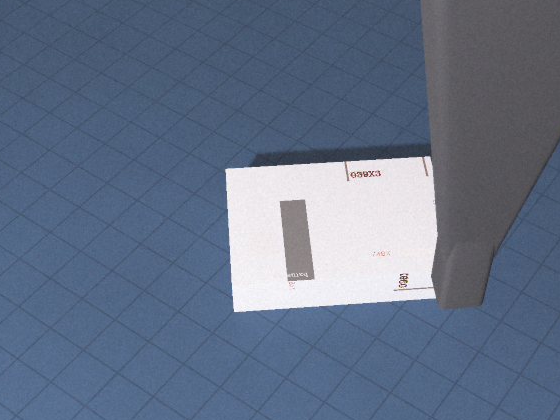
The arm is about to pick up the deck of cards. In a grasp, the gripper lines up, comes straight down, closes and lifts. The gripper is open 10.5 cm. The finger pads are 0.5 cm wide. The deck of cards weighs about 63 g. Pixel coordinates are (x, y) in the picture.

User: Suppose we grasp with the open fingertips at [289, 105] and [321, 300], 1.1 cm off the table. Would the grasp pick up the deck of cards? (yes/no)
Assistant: yes
